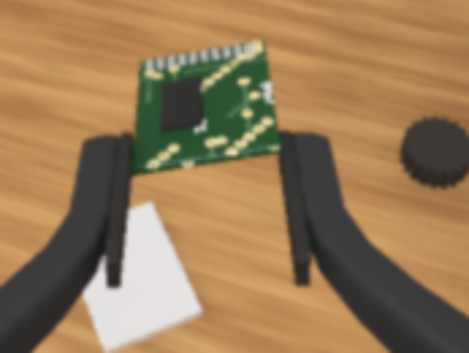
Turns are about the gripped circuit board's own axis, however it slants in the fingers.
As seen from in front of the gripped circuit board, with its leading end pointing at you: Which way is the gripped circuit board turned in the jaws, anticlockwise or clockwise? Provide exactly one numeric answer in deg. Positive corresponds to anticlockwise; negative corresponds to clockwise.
-10
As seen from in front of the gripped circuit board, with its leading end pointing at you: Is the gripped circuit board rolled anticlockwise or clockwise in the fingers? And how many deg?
10° clockwise
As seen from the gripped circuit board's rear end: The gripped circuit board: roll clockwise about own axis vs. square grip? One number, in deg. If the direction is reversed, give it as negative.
-10
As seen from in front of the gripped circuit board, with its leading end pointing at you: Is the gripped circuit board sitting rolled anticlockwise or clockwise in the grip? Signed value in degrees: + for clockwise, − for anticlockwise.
10
